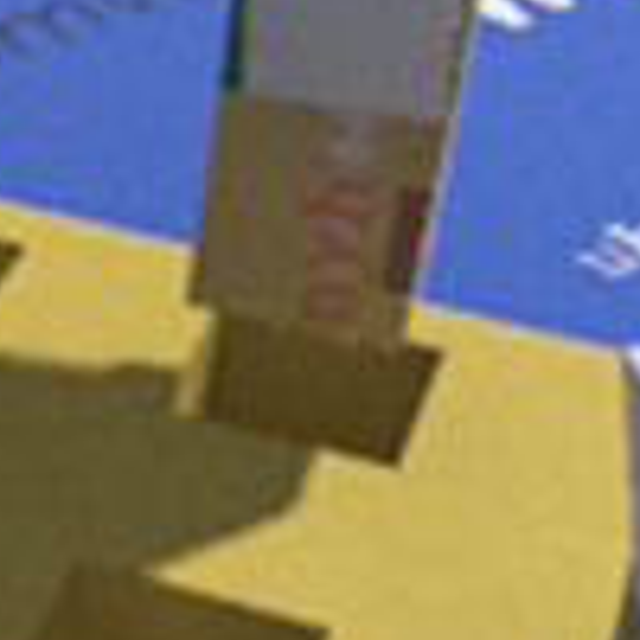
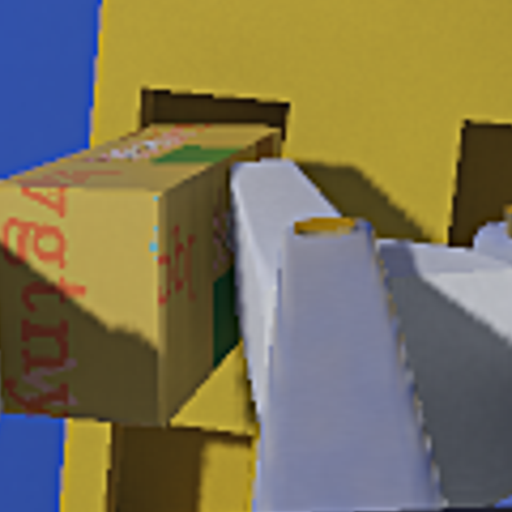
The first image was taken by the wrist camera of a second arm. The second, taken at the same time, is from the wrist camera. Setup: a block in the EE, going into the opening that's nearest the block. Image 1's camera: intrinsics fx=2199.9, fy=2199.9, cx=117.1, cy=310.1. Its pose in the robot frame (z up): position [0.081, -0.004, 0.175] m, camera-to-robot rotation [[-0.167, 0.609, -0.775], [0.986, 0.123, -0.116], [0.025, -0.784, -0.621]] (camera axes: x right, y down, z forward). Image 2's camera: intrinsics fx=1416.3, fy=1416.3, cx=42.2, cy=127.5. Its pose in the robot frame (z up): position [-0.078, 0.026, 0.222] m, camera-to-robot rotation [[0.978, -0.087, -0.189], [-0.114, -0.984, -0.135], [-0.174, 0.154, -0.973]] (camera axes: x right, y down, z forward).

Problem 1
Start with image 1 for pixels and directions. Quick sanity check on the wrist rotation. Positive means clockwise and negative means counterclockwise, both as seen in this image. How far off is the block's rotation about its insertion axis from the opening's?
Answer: -6°
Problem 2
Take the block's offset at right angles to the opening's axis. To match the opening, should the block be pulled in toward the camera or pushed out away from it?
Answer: Pushed out
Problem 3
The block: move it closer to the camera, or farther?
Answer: Farther
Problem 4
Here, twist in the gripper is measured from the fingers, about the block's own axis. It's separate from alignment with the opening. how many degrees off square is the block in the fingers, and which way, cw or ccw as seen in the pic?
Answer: 4° cw
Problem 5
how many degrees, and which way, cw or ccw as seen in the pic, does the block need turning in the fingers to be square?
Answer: 4° ccw
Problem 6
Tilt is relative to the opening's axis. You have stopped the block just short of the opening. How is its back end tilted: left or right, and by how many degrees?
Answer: Right, 4°
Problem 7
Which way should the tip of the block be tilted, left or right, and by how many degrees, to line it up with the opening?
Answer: Right, 4 degrees
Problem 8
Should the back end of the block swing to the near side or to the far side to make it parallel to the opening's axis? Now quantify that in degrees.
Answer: 9° to the near side
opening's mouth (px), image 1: (306, 378)
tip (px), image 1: (305, 291)
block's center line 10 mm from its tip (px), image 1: (322, 201)
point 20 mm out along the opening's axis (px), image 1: (322, 221)
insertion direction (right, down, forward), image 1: [-0.02, 0.78, 0.62]
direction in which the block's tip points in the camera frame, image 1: [-0.12, 0.86, 0.49]
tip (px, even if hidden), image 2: (218, 208)
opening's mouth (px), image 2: (206, 183)
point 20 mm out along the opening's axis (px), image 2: (196, 214)
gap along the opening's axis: 13 mm
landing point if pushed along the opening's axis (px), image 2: (223, 188)
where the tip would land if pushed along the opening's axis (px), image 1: (295, 391)
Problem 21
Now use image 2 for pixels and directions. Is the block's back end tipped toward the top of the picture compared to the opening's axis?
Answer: yes
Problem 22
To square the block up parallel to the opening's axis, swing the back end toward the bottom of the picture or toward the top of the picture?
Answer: down
